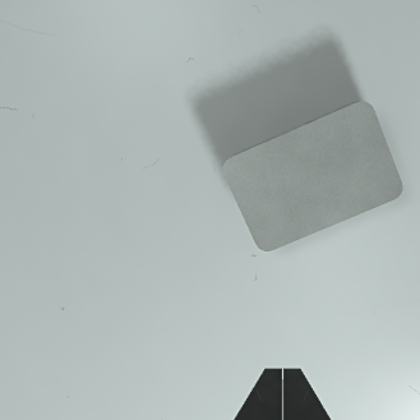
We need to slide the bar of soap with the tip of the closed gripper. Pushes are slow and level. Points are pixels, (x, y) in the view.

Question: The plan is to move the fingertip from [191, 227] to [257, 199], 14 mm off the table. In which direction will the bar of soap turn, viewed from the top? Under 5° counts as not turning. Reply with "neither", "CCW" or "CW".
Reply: neither

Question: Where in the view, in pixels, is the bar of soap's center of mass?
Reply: [311, 175]

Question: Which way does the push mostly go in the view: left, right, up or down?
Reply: right
